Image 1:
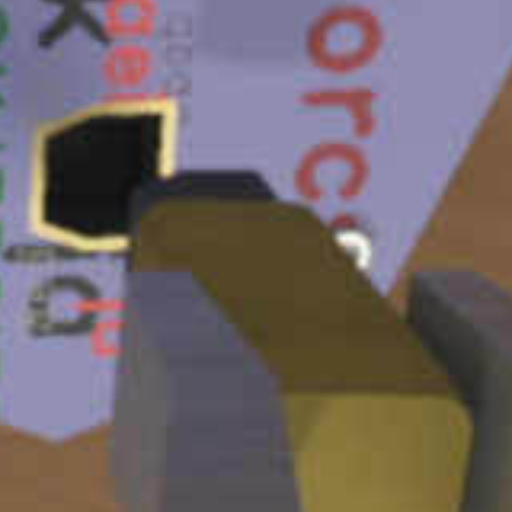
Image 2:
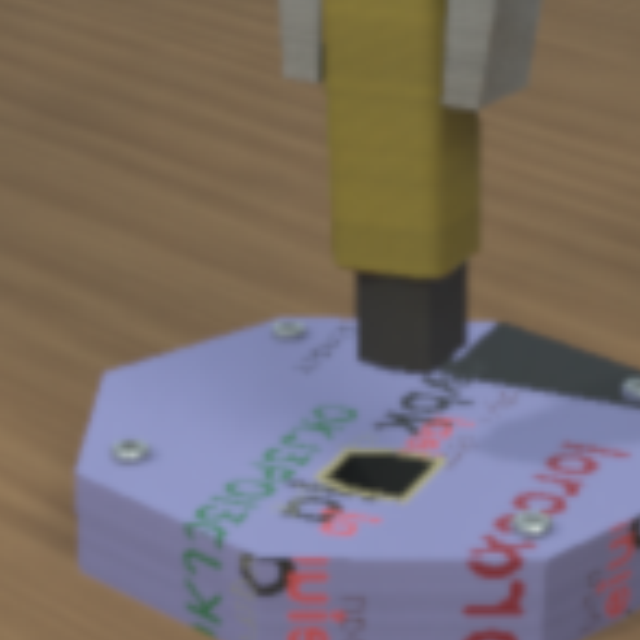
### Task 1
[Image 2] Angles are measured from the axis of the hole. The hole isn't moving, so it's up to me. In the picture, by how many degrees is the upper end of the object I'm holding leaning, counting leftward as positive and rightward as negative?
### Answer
2.7°
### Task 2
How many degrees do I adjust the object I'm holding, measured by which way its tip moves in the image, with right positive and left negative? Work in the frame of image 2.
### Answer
-2.7°
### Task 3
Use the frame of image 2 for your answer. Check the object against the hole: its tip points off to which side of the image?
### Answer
Right
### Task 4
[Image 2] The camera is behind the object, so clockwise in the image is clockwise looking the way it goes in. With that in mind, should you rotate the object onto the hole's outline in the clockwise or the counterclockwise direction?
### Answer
Rotate it in the counterclockwise direction.
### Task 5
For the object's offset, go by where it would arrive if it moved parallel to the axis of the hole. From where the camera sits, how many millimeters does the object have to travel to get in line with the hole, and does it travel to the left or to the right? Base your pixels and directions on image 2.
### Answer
3.8 mm, to the left
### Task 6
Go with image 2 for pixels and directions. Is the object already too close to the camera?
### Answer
Yes
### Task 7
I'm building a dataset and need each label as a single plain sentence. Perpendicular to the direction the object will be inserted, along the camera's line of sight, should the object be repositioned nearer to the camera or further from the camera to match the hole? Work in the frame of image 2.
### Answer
It should be repositioned further from the camera.
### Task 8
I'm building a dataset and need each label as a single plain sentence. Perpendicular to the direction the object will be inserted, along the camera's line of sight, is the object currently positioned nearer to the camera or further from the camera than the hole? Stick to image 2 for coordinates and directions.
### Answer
It is positioned nearer to the camera.
